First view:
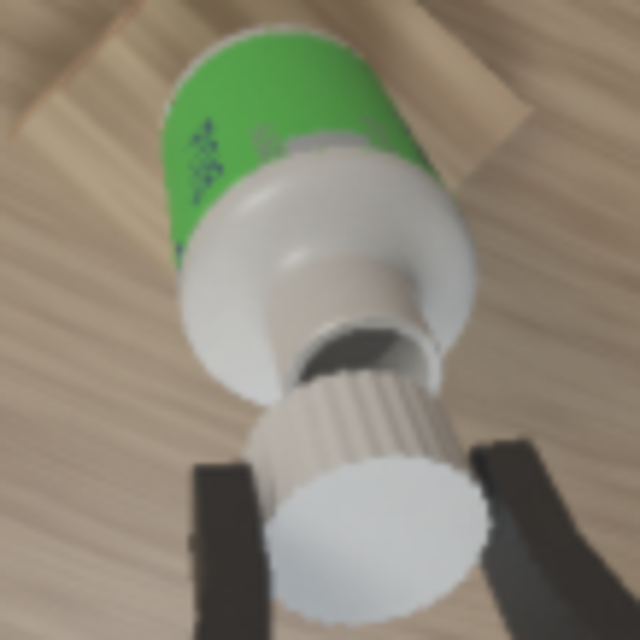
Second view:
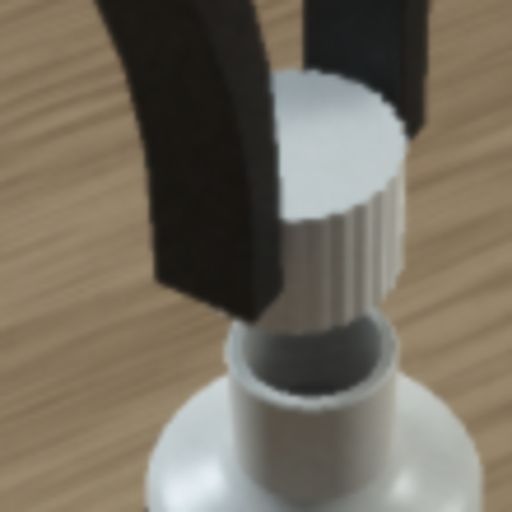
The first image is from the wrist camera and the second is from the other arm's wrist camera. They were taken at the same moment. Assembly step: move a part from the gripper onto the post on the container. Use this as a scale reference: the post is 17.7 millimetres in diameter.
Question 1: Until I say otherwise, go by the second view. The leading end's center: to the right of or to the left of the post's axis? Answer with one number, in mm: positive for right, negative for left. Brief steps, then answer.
Leading end at (294, 257), post at (312, 345)
Gap along the axis ≈ 8.4 mm
Pushed straight on, it lands at (295, 314)
Its miss has a component of 16.2 px left
Scale that way ≈ 9.69 px/mm
Offset = 16.2 / 9.69 = 1.7 mm
Final answer: -1.7
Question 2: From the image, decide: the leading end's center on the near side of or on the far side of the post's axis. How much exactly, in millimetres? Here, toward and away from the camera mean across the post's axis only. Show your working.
The second view: leading end at (294, 257), post at (312, 345)
The first view: leading end at (348, 455), post at (364, 383)
Let g be the gap along the axis, d the offset away from the second view's camera, and s the offset to the right in the second view
s ≈ -1.7 mm
In the second view it looks 9.0 mm out along the axis: 0.69 g + 0.72 d = 9.0
In the first view it looks -3.9 mm across the axis (right is positive): -0.98 d - 0.22 s = -3.9
Solving: g = 8.5 mm, d = 4.4 mm
Final answer: 4.4 mm to the far side
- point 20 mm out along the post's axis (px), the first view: (401, 490)
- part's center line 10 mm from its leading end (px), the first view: (365, 512)
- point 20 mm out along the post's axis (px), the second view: (310, 201)
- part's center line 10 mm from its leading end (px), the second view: (292, 183)
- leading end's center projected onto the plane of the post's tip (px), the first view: (335, 412)
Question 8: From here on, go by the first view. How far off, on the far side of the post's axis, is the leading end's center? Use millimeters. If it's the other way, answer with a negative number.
2.7
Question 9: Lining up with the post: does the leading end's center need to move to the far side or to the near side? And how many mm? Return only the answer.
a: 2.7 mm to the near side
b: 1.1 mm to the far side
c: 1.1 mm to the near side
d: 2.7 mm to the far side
a
